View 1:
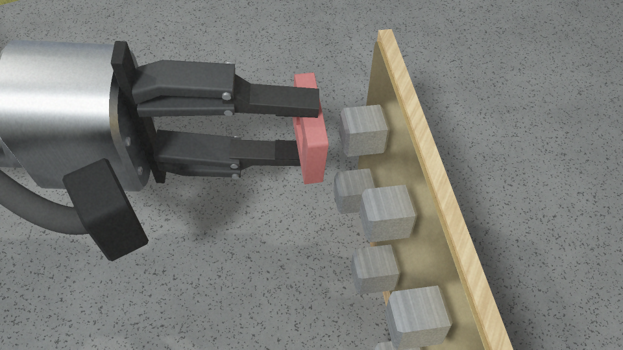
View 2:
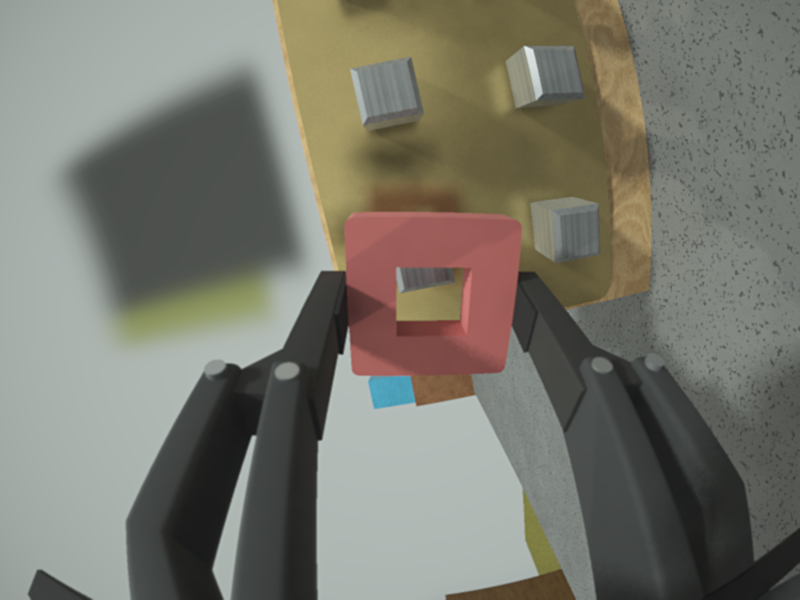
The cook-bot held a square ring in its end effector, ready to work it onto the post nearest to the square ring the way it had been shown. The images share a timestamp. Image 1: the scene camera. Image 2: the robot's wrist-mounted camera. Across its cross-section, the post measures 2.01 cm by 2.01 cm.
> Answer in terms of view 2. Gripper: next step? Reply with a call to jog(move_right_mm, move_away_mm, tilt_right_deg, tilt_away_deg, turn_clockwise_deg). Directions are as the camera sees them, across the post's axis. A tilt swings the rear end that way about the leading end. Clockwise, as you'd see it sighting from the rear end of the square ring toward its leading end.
jog(0.4, -5.0, -1, 1, -12)
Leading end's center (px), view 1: (318, 128)
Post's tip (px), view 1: (342, 132)
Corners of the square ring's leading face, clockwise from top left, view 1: (313, 70), (329, 144), (322, 183), (309, 116)
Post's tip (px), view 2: (422, 262)
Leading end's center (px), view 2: (429, 289)
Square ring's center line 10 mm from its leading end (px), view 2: (432, 301)
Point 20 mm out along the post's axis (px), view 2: (428, 282)
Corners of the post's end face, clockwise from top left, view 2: (394, 244), (442, 235), (449, 280), (404, 289)
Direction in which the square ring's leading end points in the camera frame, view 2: [-0.01, -0.36, 0.93]
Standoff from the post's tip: 0.0131 m
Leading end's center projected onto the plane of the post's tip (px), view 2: (425, 276)
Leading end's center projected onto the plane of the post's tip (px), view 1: (340, 126)

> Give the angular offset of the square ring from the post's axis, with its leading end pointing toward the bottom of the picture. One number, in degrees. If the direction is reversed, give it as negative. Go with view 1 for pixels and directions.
-1
